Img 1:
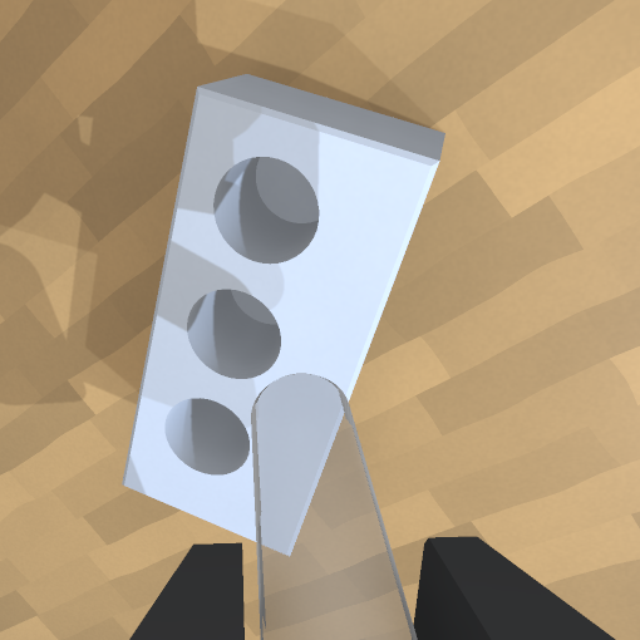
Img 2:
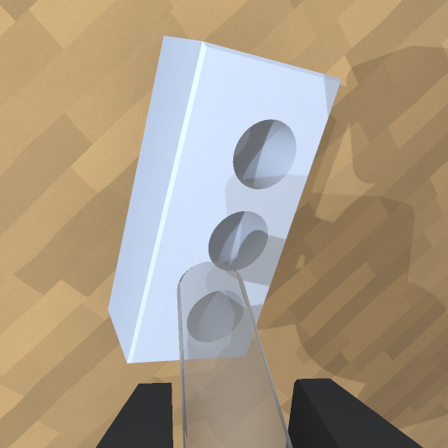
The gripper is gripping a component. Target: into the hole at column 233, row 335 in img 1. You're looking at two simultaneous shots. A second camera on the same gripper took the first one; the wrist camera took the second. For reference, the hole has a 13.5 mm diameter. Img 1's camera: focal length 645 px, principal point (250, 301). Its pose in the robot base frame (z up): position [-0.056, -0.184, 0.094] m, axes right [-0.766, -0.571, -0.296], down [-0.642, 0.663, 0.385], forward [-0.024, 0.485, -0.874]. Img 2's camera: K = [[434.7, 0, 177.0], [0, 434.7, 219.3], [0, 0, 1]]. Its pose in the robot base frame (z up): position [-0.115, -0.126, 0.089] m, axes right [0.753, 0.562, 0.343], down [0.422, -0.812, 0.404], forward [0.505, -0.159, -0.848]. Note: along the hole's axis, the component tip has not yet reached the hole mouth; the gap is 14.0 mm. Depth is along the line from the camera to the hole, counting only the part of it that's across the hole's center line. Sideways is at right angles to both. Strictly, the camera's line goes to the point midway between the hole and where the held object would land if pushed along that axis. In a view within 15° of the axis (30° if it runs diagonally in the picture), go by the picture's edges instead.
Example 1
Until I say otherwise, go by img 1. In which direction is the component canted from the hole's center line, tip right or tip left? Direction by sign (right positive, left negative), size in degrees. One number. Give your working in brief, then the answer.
Tip at (299, 411)
20 mm back along its center line: (322, 547)
If it were straight, that would be at (245, 537)
The difference has a component of 70.8 px right
At about 12.02 px/mm, that's 70.8 / 12.02 = 5.9 mm
Its back end leans asin(5.9 / 20) = 17° that way, so its tip points left
So: -17
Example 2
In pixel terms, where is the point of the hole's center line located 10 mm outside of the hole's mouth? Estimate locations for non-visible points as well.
(206, 370)
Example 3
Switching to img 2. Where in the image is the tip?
(210, 287)
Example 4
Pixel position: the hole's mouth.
(238, 241)
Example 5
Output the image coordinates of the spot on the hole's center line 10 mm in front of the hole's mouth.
(264, 266)
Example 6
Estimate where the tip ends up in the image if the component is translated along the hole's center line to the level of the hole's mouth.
(180, 248)
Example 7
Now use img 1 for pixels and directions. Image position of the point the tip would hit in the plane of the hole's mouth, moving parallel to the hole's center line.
(324, 354)
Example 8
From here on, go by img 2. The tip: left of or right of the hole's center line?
left
